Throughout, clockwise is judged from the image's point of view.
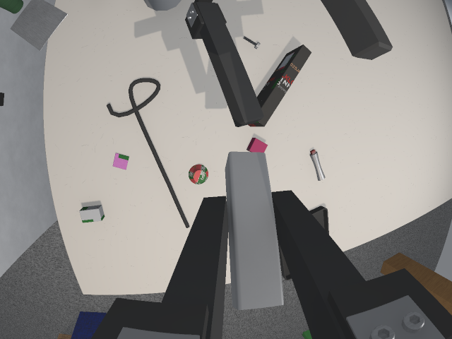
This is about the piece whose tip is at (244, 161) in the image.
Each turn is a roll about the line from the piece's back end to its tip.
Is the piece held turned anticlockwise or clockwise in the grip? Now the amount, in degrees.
11° clockwise
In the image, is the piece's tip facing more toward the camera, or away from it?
Away
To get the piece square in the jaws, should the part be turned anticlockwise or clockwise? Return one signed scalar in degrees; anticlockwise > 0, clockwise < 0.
11
